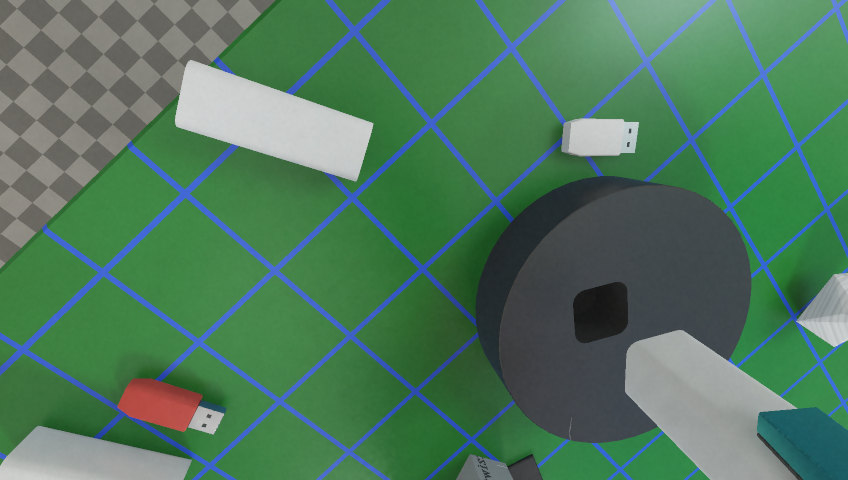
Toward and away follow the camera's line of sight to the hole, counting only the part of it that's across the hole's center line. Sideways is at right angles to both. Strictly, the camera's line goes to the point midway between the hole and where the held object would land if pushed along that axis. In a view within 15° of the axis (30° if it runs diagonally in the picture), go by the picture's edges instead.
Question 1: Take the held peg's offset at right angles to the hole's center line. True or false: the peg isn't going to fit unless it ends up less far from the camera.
False

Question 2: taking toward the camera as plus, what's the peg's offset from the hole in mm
+6 mm

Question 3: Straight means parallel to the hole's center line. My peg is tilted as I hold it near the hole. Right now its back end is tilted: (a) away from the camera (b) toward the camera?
a

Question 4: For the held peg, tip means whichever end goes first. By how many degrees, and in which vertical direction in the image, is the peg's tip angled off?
3° up

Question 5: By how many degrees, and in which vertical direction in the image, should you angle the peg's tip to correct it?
3° down
